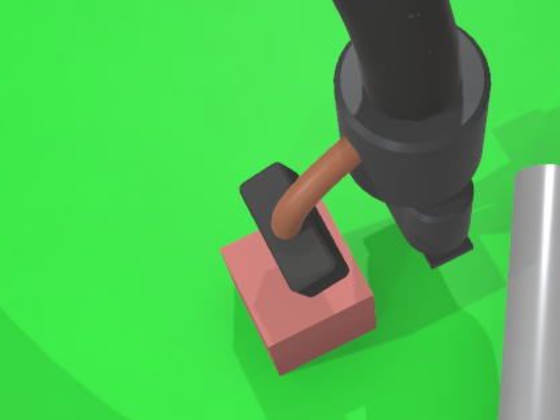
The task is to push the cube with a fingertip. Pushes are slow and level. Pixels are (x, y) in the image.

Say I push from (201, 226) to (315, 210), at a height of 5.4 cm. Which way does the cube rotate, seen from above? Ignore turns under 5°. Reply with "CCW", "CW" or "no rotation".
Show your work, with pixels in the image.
In the image, it goes mostly right.
The center of mass is at (300, 289). Projected to the push's height, it's at (296, 274).
The push's line passes above the center of mass.
Pushing right, above the center of mass, turns it clockwise.
Answer: CW
